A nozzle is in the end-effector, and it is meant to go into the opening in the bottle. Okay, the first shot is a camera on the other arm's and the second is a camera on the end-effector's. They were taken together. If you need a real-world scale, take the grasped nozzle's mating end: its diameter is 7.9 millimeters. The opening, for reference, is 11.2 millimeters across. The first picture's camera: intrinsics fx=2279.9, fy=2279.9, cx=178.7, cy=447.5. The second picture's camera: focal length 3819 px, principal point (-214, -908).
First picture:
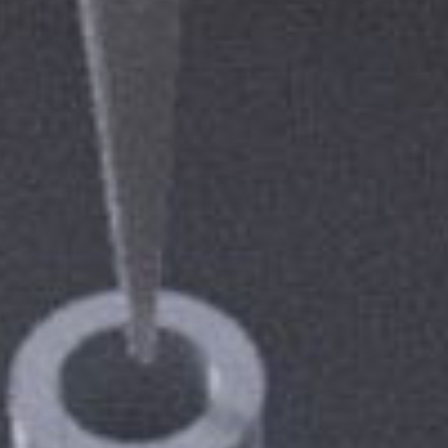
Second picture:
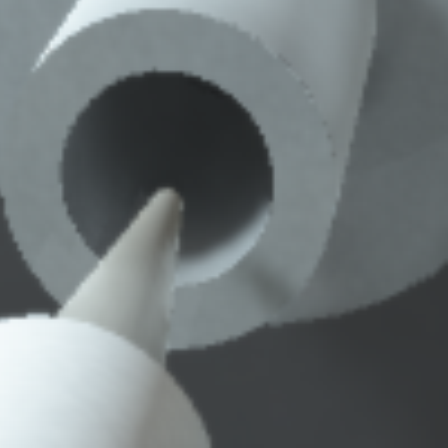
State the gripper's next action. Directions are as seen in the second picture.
It's lined up and straight, so push it straight in.
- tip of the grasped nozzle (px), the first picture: (143, 356)
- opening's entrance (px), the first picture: (136, 382)
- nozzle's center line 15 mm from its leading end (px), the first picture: (137, 196)
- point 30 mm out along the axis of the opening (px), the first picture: (124, 47)
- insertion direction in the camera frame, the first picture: [0.01, 0.64, 0.77]
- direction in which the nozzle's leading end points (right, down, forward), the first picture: [0.01, 0.64, 0.77]
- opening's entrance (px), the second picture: (166, 178)
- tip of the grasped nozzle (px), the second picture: (167, 204)
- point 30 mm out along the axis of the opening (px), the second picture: (100, 333)
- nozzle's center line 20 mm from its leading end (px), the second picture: (125, 306)
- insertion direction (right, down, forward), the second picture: [0.20, 0.05, 0.98]
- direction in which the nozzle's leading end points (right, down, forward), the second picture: [0.20, 0.05, 0.98]
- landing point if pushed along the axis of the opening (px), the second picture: (173, 190)
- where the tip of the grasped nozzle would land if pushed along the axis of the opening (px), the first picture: (144, 387)
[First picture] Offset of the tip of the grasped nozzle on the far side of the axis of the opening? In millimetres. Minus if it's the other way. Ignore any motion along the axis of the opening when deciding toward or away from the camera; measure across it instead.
-0.5
